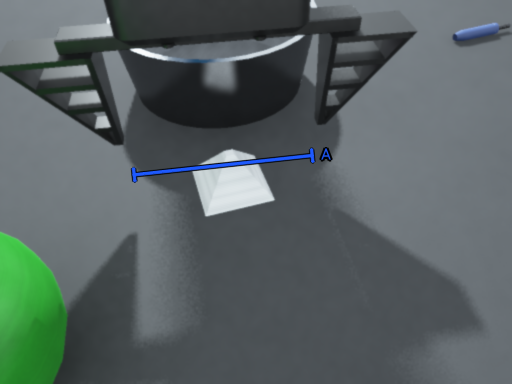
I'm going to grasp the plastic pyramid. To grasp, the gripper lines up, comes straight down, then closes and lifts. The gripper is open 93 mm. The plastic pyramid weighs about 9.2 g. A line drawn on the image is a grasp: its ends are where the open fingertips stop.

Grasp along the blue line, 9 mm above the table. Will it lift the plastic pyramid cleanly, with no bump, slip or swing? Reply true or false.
false
